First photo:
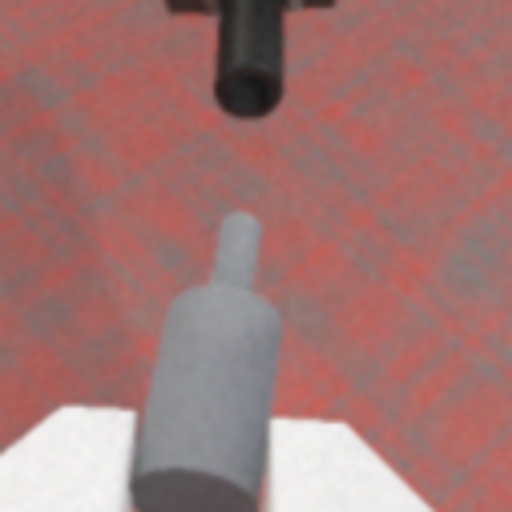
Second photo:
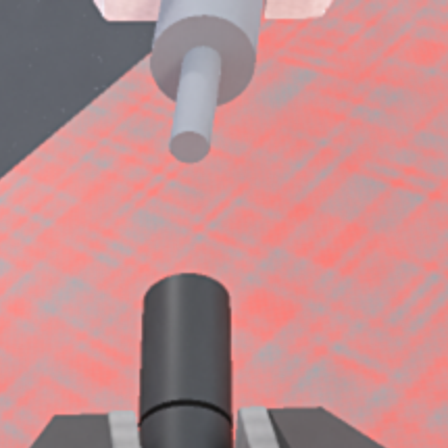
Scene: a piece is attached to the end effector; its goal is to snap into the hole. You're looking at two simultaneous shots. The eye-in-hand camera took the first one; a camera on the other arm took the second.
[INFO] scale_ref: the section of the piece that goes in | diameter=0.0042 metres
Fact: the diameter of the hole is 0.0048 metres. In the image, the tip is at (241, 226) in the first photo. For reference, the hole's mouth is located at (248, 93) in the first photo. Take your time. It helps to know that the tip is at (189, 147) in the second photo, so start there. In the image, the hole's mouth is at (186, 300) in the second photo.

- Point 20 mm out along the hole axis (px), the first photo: (243, 220)
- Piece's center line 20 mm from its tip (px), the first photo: (214, 379)
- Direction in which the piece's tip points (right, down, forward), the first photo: [0.17, -0.84, 0.52]
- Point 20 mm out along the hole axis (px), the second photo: (187, 152)
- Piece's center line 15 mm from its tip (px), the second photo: (203, 53)
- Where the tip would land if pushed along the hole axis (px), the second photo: (187, 301)
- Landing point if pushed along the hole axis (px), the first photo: (247, 94)

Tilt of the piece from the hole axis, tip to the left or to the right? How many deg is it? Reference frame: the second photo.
Left, 5.7°

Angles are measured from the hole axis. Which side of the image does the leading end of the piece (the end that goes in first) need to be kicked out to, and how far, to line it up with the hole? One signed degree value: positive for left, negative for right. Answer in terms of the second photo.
-5.7°

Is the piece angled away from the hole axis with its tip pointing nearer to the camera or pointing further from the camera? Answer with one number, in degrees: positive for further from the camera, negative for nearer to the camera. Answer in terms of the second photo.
0.3
